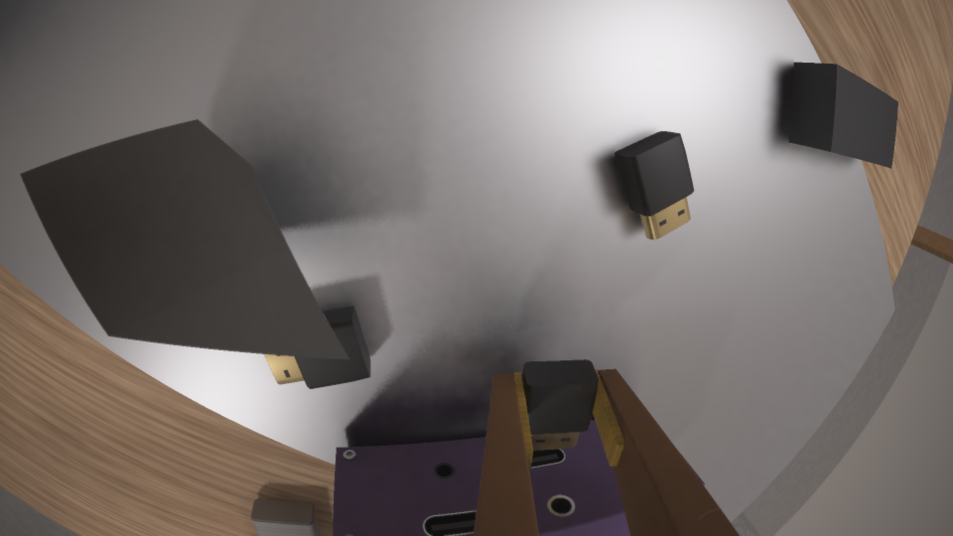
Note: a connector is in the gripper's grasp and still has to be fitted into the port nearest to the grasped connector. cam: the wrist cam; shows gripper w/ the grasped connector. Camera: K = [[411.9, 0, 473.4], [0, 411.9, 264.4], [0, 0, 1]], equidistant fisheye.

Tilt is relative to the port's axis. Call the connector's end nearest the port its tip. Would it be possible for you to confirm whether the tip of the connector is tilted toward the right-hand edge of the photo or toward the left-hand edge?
It is tilted toward the right-hand edge.
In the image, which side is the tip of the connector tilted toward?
Right
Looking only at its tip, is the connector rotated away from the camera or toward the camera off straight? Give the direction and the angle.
Away from the camera, 4°
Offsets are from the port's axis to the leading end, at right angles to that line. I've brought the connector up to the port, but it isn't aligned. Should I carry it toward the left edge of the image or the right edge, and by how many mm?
The left edge, 3 mm
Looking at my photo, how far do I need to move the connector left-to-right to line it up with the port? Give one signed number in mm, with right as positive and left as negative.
-3 mm
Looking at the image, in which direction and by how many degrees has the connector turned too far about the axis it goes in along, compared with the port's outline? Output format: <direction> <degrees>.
clockwise 12
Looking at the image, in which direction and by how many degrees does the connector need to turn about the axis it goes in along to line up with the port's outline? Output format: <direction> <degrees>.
counterclockwise 12
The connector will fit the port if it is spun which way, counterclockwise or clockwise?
counterclockwise
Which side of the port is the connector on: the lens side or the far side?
the lens side
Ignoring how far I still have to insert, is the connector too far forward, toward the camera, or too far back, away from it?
It's too far forward.
